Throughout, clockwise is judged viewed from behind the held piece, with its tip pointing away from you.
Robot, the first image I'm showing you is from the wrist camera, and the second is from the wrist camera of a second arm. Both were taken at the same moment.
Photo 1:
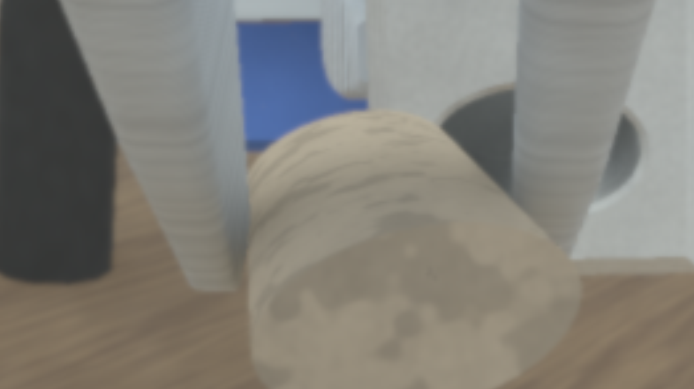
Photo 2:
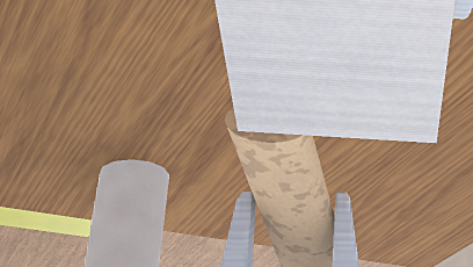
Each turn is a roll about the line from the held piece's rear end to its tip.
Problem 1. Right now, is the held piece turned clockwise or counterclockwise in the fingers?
counterclockwise
